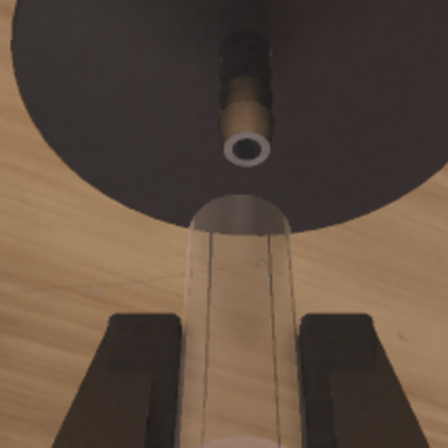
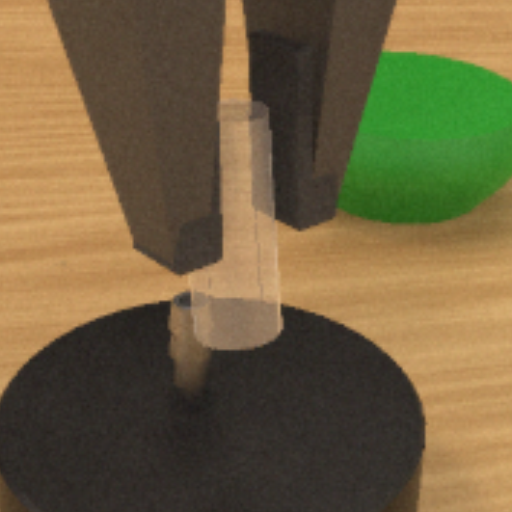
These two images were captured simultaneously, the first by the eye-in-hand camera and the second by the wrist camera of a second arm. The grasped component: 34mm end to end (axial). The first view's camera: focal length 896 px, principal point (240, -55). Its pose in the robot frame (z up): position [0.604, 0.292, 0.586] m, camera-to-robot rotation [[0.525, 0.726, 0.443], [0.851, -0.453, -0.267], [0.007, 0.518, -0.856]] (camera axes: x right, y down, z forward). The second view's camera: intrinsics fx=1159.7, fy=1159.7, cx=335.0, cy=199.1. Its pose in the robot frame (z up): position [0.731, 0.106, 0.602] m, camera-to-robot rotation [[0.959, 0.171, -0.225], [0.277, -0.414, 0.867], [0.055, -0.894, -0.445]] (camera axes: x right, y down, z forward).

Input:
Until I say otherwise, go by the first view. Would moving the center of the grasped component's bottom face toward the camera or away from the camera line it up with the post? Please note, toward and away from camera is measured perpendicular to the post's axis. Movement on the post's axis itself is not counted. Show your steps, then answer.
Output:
The first view: leading end at (239, 233), post at (246, 149)
The second view: leading end at (238, 330), post at (191, 300)
Let g be the gap along the axis, d the offset away from the first view's camera, and s the offset to the right in the first view
s ≈ -1.0 mm
In the first view it looks 10.5 mm out along the axis: 0.69 g + 0.72 d = 10.5
In the second view it looks -4.6 mm out along the axis: 0.85 g - 0.42 d + 0.31 s = -4.6
Solving: g = 1.5 mm, d = 13.2 mm
Final answer: toward

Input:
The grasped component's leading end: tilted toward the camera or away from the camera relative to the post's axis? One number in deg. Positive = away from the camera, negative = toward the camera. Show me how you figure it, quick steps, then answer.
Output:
If it were straight, the grasped component would be seen about 49° from end-on
It's seen about 41° from end-on
Its tail end leans 49 - 41 = 8° toward the camera, so its leading end points away from the camera
Final answer: 8

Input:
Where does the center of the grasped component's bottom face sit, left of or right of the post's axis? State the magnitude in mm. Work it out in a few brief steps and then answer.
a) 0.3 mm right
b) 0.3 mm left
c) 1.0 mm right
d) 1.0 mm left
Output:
Leading end at (239, 233), post at (246, 149)
Gap along the axis ≈ 1.5 mm
Pushed straight on, it lands at (239, 224)
Its miss has a component of 8.2 px left
Scale that way ≈ 7.94 px/mm
Offset = 8.2 / 7.94 = 1.0 mm
Final answer: d

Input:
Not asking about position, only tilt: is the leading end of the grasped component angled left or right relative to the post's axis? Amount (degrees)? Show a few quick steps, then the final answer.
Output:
Leading end at (239, 233)
20 mm back along its center line: (240, 361)
If it were straight, that would be at (240, 379)
The difference has a component of 0.2 px right
At about 9.22 px/mm, that's 0.2 / 9.22 = 0.0 mm
Its tail end leans asin(0.0 / 20) = 0° that way
Final answer: 0°
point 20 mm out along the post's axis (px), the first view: (249, 287)
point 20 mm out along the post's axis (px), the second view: (191, 186)
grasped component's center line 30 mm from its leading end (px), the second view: (223, 139)
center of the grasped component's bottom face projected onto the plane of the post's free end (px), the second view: (238, 339)
